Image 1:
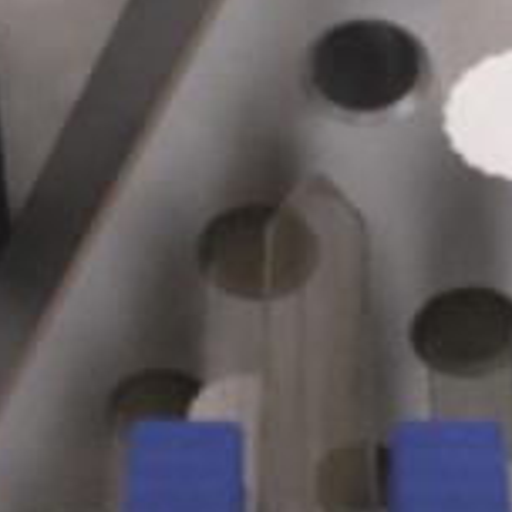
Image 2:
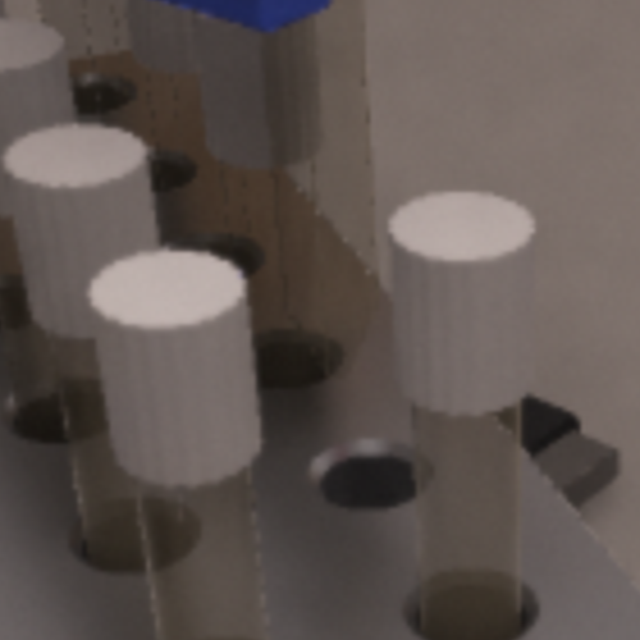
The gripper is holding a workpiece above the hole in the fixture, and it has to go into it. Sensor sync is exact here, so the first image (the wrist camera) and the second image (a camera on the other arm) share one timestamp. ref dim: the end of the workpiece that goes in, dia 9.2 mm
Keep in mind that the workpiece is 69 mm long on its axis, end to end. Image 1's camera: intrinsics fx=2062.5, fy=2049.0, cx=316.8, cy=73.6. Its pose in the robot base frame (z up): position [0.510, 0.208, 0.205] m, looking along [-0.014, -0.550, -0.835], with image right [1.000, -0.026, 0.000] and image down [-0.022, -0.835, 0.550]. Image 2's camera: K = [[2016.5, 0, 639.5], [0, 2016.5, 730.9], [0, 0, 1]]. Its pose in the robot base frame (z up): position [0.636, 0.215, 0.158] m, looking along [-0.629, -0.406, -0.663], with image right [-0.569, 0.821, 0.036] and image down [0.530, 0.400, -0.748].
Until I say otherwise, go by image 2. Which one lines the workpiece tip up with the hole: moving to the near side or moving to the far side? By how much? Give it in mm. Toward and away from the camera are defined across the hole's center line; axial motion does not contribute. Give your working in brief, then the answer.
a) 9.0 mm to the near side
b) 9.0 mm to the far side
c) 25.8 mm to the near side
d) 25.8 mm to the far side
Image 2: leading end at [337, 373], hole at [371, 473]
Image 1: leading end at [317, 181], hole at [365, 73]
Let g be the gap along the axis, d the offset away from image 2's camera, and s the offset to the right in image 2
s ≈ -2.6 mm
In image 2 it looks 10.1 mm out along the axis: 0.83 g + 0.56 d = 10.1
In image 1 it looks -4.9 mm across the axis (right is positive): -0.74 d - 0.67 s = -4.9
Solving: g = 6.1 mm, d = 9.0 mm
Final answer: a

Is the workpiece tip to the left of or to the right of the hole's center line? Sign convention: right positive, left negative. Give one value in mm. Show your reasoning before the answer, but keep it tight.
Leading end at [337, 373], hole at [371, 473]
Gap along the axis ≈ 6.1 mm
Pushed straight in, it lands at [341, 425]
Its miss has a component of 26.3 px left
Scale that way ≈ 10.02 px/mm
Offset = 26.3 / 10.02 = 2.6 mm
Final answer: -2.6

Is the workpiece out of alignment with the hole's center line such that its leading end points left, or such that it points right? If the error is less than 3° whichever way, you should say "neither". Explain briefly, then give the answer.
Leading end at [337, 373]
30 mm back along its center line: [316, 86]
If it were straight, that would be at [316, 86]
The difference has a component of 0.0 px left
At about 11.19 px/mm, that's 0.0 / 11.19 = 0.0 mm
Its tail end leans asin(0.0 / 30) = 0° that way
Final answer: neither
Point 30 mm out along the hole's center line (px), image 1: [372, 273]
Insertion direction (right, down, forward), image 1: [0.00, -0.55, 0.84]
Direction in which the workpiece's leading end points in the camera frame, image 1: [0.00, -0.55, 0.84]
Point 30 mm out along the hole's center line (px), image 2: [353, 194]
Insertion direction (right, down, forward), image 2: [-0.04, 0.75, 0.66]
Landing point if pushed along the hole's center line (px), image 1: [317, 143]
